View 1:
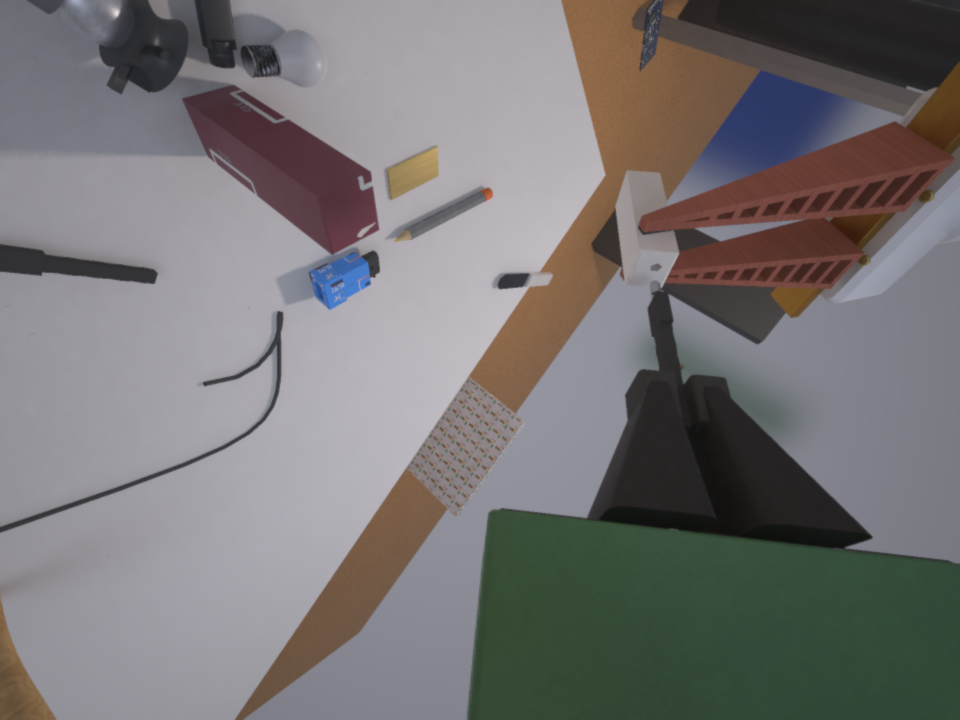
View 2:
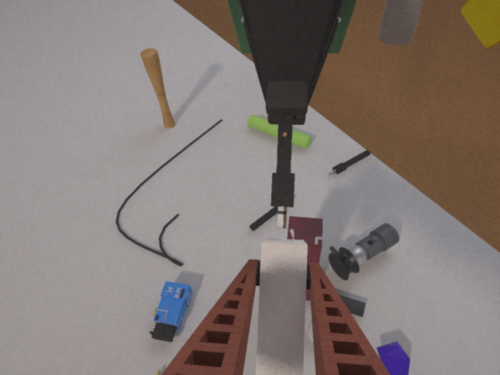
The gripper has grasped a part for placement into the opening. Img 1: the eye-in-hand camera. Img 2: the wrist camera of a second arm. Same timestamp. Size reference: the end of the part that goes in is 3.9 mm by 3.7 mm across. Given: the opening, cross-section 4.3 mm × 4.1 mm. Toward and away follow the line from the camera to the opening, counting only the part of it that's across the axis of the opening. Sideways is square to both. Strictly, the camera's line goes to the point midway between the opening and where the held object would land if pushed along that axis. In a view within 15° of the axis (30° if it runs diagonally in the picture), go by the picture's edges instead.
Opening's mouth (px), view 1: (655, 267)
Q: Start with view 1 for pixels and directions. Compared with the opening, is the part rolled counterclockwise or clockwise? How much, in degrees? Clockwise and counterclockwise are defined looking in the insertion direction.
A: Hard to tell from this view: somewhere between 19° clockwise and 10° counterclockwise. A closer look or another angle would help.
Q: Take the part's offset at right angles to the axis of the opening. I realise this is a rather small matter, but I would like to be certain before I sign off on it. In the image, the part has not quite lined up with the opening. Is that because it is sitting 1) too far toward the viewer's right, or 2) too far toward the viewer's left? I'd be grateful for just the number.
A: 2
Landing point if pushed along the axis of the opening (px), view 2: (280, 240)
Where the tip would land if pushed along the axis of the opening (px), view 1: (652, 274)
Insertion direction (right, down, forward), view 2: [-0.05, 1.00, -0.08]
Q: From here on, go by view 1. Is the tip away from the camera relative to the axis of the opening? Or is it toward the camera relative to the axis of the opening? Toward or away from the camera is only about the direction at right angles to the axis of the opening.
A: Away
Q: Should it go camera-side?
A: Yes.
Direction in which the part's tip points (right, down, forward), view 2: [-0.05, 1.00, -0.08]
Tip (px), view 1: (654, 283)
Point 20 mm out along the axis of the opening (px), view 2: (291, 193)
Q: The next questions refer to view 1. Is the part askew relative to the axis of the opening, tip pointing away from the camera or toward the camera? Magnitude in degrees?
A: 0°
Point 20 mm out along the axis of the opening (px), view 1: (662, 305)
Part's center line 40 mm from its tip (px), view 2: (285, 136)
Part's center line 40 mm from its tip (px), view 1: (669, 366)
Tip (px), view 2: (281, 228)
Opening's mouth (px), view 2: (289, 240)
